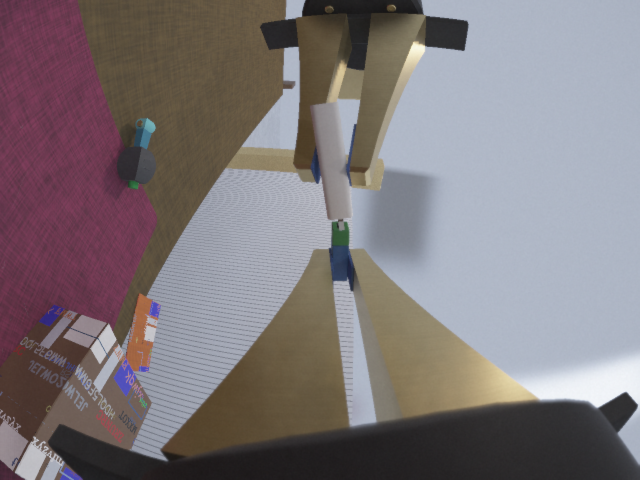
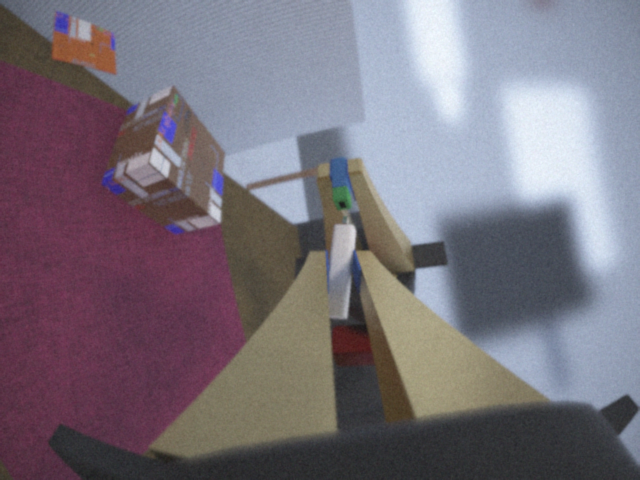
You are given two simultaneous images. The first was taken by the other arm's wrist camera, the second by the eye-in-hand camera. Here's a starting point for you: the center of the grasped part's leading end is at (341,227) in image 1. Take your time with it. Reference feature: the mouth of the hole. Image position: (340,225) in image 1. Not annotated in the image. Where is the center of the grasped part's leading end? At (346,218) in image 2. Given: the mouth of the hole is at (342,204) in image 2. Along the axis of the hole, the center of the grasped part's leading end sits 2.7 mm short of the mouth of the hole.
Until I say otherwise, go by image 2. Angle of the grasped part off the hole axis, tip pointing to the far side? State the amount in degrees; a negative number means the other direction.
-1
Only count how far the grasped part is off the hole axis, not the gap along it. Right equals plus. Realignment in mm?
-1 mm
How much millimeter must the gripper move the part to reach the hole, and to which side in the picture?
1 mm to the left
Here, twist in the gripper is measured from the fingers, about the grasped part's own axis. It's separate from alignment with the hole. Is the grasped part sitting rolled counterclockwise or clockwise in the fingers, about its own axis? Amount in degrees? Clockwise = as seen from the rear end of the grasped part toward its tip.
Hard to tell from this view: probably between 2° clockwise and 39° counterclockwise. I'd look again from closer, or from another side.
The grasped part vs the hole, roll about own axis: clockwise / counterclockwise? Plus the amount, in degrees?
Unclear from this view: somewhere between 22° clockwise and 19° counterclockwise. I'd look again from closer, or from another side.
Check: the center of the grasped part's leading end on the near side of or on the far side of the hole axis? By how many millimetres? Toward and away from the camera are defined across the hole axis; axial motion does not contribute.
far side, 8 mm
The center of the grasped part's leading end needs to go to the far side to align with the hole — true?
no
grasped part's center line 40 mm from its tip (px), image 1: (326,120)
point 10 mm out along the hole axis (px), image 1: (340,202)
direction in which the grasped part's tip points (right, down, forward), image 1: [0.15, 0.89, 0.43]
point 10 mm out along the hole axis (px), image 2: (343,224)
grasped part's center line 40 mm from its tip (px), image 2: (336,303)
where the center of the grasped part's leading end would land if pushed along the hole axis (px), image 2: (345,213)
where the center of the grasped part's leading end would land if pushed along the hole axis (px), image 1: (341,234)
